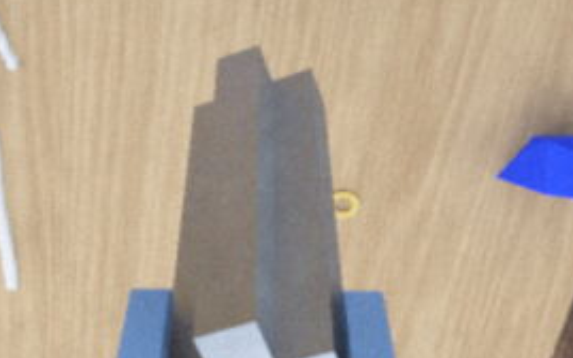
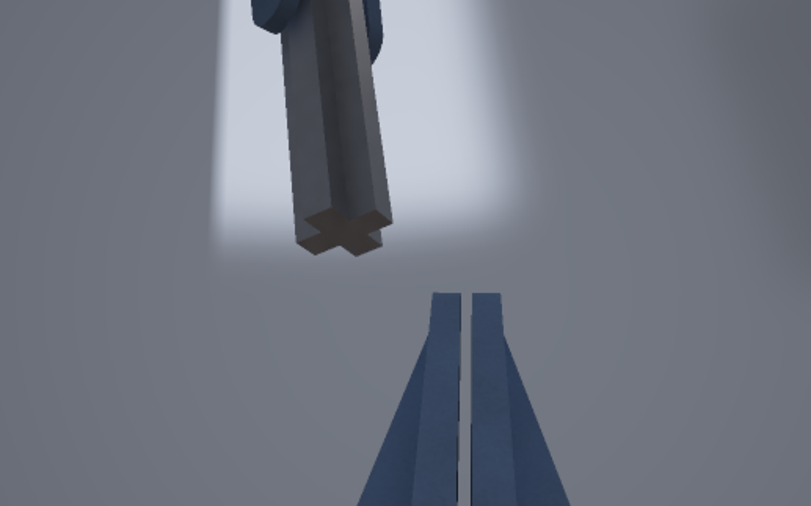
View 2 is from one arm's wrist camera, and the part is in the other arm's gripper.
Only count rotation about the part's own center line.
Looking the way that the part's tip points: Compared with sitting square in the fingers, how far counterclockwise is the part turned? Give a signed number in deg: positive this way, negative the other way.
20
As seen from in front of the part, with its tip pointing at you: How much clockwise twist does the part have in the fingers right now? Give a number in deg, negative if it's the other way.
20
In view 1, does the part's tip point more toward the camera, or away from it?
away
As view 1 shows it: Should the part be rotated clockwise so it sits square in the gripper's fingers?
yes
